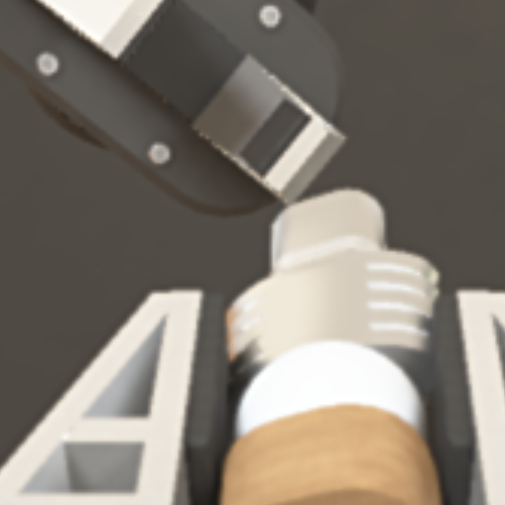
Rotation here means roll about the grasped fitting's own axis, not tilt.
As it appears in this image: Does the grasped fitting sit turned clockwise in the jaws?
No
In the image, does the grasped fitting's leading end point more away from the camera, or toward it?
Away
